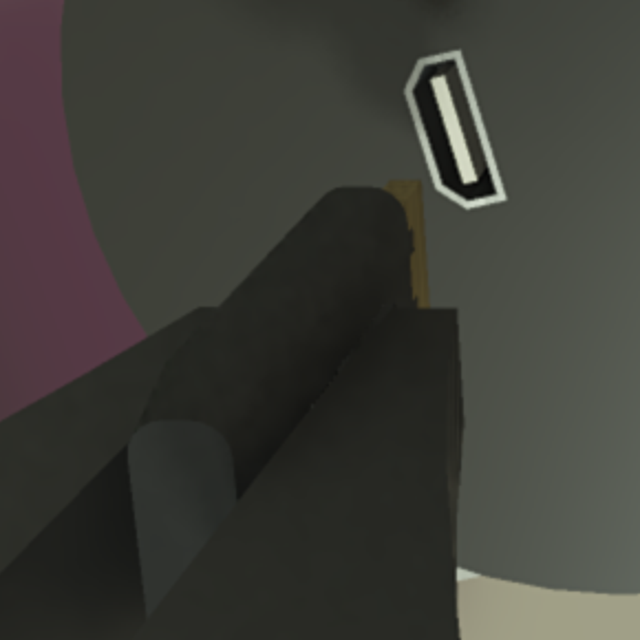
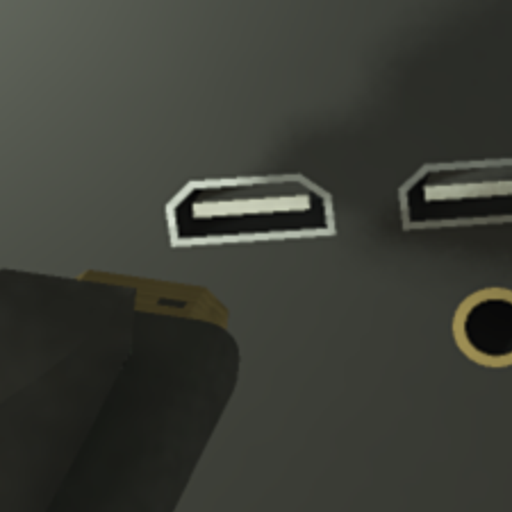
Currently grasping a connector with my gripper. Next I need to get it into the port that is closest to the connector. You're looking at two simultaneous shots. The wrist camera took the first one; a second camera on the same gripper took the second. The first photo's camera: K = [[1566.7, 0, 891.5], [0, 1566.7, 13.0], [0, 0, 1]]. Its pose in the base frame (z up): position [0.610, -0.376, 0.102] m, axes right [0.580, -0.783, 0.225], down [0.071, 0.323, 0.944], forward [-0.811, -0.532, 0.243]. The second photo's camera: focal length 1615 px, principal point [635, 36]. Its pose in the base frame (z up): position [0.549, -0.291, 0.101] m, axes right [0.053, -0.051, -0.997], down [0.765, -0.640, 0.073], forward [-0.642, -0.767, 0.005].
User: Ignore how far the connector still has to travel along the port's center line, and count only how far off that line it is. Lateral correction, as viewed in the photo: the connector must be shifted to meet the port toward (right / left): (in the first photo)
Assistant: Left
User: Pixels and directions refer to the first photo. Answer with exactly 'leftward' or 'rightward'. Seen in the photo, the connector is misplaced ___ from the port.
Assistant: rightward
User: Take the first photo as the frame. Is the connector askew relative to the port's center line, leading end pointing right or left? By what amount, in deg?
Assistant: 0°
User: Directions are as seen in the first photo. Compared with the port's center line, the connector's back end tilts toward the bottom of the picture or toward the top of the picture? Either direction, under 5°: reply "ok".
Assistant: ok
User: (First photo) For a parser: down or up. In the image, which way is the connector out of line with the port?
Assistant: down
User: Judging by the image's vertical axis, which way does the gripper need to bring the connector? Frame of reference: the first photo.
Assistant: Up
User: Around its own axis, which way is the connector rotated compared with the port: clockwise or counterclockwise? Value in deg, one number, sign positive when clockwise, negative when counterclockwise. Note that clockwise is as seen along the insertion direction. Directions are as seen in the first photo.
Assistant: 14
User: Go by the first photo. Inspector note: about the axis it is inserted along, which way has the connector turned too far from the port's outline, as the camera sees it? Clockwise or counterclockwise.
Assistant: clockwise
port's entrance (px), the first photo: [451, 132]
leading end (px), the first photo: [401, 255]
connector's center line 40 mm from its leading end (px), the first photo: [213, 512]
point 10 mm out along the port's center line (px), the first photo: [424, 167]
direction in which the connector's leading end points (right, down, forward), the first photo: [-0.01, -0.25, 0.97]
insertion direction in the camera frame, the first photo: [-0.01, -0.25, 0.97]
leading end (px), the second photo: [145, 301]
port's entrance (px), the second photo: [249, 209]
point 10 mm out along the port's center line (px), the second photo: [225, 247]
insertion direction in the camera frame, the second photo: [-0.01, -0.25, 0.97]
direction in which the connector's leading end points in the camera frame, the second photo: [-0.01, -0.25, 0.97]
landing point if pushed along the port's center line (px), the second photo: [207, 212]
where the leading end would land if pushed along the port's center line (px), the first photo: [463, 170]
